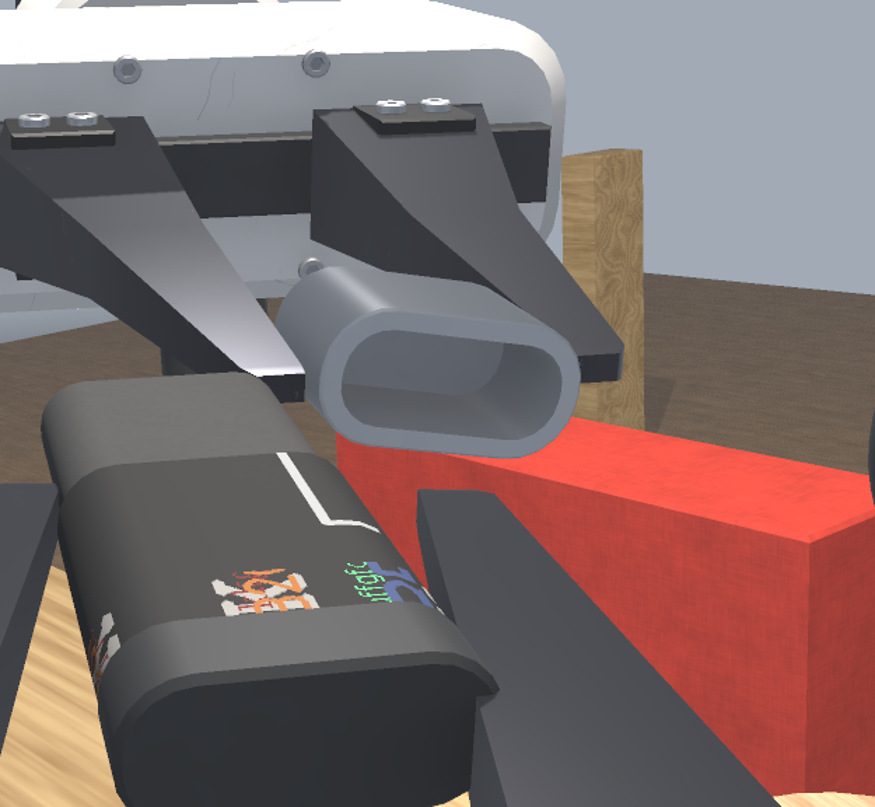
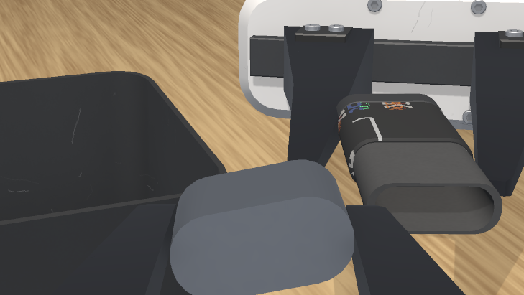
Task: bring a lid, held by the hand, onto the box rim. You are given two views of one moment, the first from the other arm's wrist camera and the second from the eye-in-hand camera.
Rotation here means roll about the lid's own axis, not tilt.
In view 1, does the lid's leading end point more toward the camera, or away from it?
toward

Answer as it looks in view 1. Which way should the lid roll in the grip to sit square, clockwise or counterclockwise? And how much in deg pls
11° counterclockwise

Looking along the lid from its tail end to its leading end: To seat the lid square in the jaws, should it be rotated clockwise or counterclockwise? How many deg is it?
11° clockwise

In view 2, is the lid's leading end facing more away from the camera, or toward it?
away

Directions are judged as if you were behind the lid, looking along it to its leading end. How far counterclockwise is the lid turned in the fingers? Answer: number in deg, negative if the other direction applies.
11

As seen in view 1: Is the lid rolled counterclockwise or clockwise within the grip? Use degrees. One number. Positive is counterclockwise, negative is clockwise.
-11
